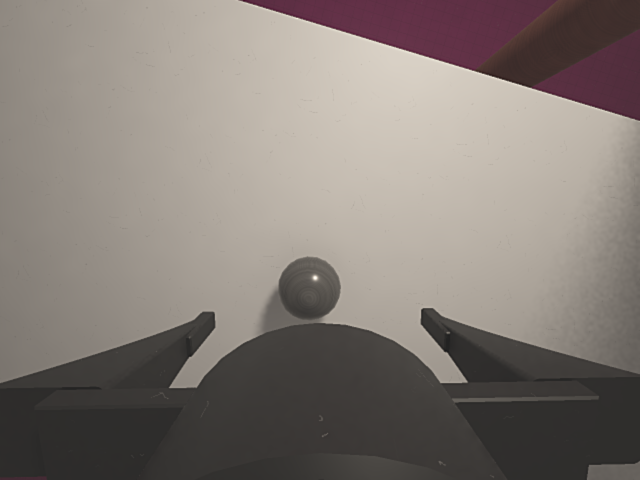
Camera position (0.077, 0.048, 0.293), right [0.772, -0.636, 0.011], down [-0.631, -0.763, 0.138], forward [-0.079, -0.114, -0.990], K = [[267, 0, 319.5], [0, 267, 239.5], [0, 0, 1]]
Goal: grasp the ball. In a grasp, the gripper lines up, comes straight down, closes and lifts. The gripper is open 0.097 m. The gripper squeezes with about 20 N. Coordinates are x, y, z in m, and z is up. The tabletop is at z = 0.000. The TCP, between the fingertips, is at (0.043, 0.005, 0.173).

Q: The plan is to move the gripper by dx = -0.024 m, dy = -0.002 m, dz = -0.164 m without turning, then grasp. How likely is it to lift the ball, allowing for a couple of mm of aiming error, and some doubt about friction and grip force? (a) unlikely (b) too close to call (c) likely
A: b

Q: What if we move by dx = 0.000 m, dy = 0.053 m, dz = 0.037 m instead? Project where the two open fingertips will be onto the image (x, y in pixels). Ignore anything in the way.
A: (55, 246) and (365, 242)

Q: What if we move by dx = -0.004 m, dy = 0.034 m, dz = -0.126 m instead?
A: (238, 236) and (342, 234)

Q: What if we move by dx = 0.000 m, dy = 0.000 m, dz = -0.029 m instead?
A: (234, 298) and (401, 295)

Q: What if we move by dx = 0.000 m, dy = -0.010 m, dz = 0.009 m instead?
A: (221, 345) and (440, 341)
